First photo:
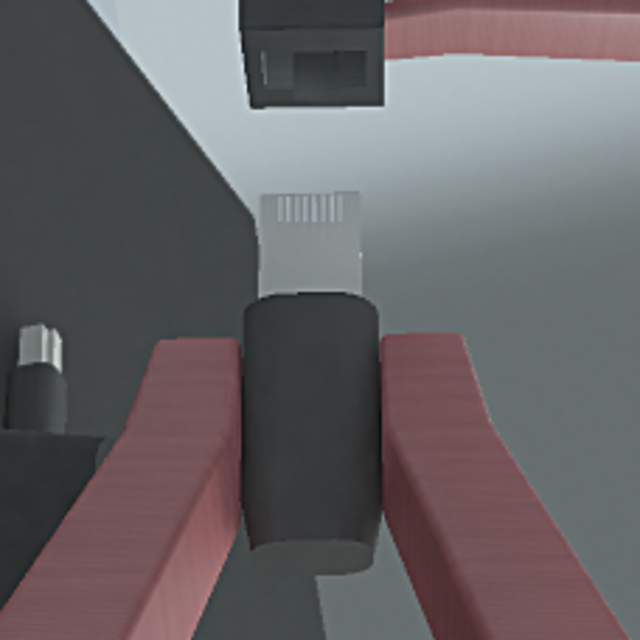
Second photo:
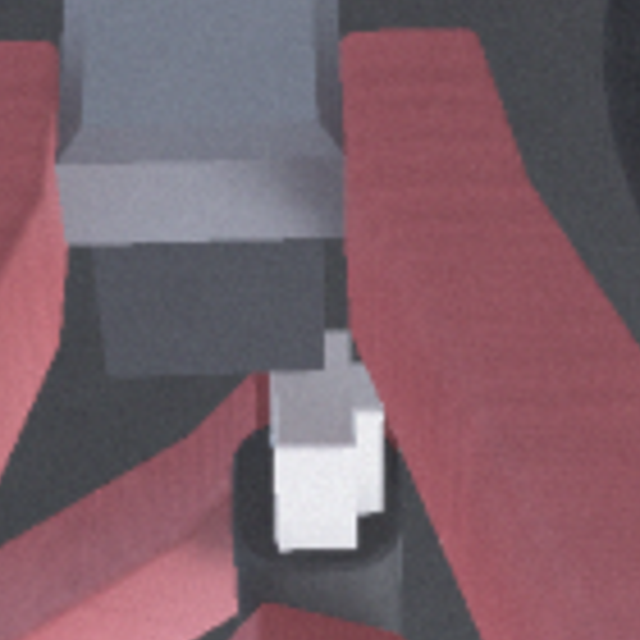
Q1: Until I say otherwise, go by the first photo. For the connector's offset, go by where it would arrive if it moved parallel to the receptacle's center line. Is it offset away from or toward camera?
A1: Away
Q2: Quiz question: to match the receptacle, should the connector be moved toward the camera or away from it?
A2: Toward it
